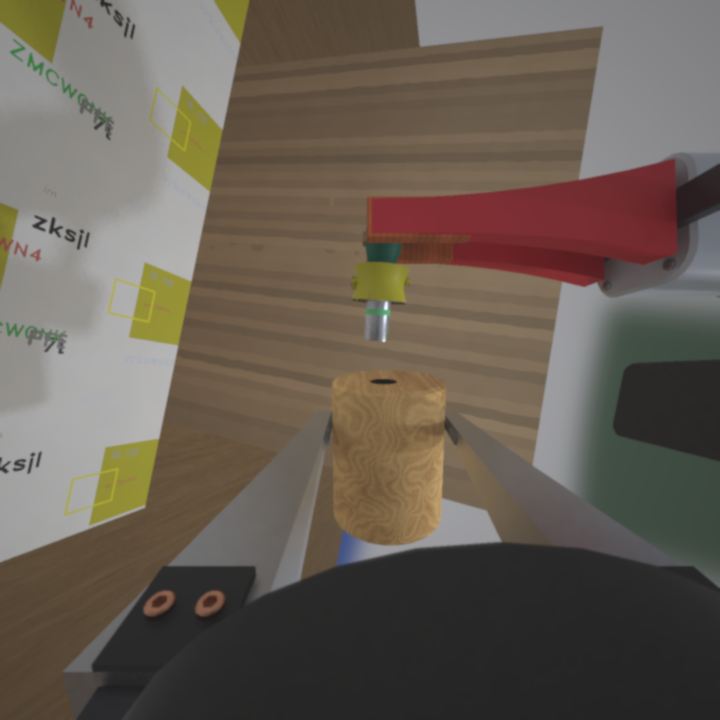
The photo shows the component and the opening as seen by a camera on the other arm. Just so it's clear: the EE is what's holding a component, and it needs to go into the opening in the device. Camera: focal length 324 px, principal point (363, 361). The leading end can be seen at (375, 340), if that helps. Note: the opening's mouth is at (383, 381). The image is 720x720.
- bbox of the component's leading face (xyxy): [364, 339, 386, 341]
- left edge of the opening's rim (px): (369, 381)
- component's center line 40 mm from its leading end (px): (382, 254)
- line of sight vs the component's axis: 88 degrees
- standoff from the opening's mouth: 19 mm
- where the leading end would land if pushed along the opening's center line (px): (375, 379)
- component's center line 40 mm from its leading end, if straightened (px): (376, 252)
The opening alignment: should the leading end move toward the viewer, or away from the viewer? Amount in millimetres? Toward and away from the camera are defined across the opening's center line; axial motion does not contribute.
Unclear from this view: probably between 8 mm toward and 2 mm away. I'd look again from closer, or from another side.
